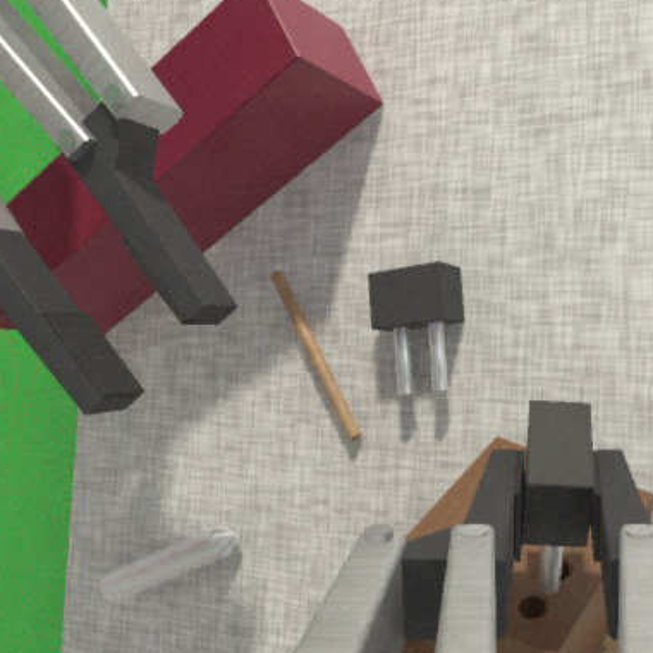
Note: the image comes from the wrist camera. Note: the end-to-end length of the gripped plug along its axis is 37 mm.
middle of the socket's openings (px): (544, 586)
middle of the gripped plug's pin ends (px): (548, 564)
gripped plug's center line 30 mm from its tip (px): (557, 467)
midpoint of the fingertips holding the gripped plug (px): (557, 479)
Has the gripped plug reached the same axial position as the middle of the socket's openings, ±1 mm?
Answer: no
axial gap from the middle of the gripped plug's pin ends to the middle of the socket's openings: 0.0056 m
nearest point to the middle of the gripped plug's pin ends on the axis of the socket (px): (544, 569)
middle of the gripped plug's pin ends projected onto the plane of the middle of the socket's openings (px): (548, 580)
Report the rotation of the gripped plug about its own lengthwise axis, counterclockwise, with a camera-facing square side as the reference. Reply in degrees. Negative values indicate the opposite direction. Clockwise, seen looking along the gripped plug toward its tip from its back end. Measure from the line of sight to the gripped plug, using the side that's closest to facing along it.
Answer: 3.7
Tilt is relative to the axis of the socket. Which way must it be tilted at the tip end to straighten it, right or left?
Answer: right
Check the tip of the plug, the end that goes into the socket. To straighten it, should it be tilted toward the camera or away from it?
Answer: Toward the camera
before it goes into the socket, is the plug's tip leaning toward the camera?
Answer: no
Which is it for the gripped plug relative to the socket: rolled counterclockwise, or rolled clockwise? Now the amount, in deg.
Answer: counterclockwise, 27.8 deg
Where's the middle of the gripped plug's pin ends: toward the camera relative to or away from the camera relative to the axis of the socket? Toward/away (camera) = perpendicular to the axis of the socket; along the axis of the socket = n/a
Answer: away
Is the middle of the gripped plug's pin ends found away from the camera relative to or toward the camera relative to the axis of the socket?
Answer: away
